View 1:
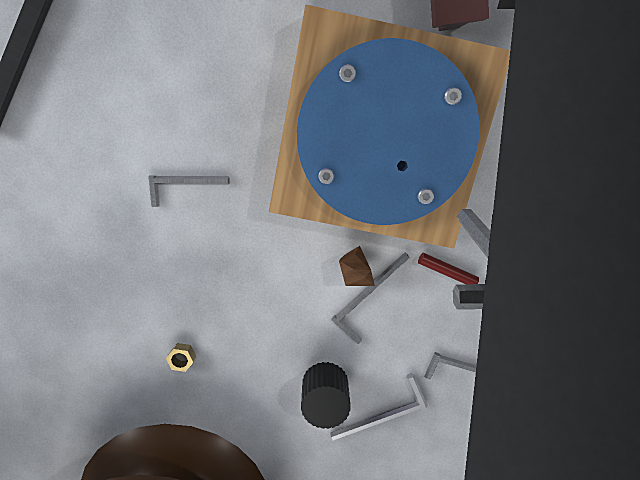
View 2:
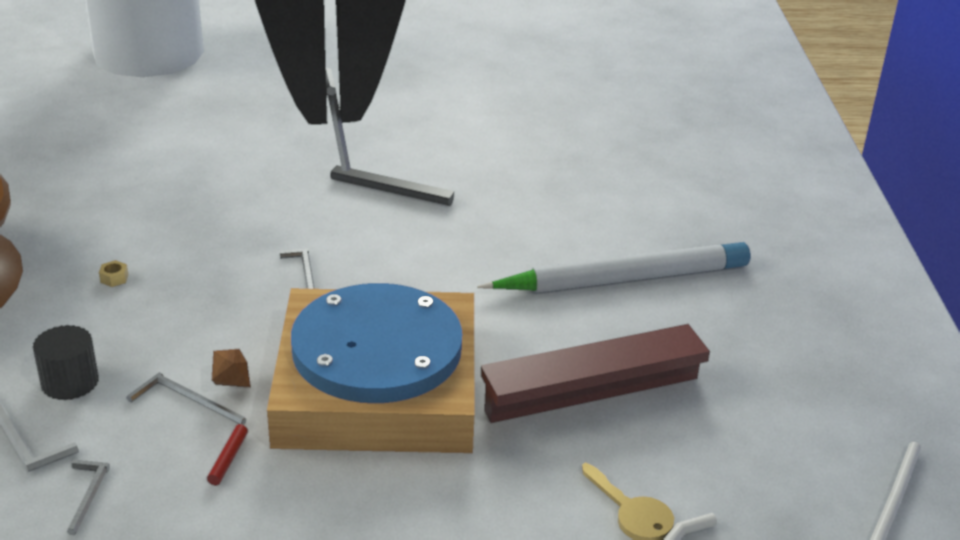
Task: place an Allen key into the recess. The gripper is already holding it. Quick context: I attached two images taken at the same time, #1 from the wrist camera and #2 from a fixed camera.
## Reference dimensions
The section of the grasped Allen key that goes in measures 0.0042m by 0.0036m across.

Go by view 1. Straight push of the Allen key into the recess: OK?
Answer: No. Tilt the Allen key's back end 8 degrees toward the top of the picture, pivoting on its tip. Twist it 11 degrees clockwise, as seen from its back end. Then push it straight in.
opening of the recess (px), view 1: [402, 166]
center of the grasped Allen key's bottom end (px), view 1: [464, 215]
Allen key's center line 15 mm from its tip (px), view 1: [486, 241]
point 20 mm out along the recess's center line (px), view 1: [411, 173]
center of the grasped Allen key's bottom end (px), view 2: [346, 168]
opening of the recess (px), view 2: [351, 344]
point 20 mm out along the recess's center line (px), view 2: [350, 308]
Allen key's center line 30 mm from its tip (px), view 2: [333, 104]
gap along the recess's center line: 89.5 mm
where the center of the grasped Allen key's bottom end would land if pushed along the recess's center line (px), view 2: [351, 344]
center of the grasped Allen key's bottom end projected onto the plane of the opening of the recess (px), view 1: [401, 165]
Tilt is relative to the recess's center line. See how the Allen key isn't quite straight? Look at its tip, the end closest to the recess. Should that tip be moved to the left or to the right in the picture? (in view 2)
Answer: Left
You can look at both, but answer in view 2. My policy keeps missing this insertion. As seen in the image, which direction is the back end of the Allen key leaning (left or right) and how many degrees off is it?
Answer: Left, 8 degrees
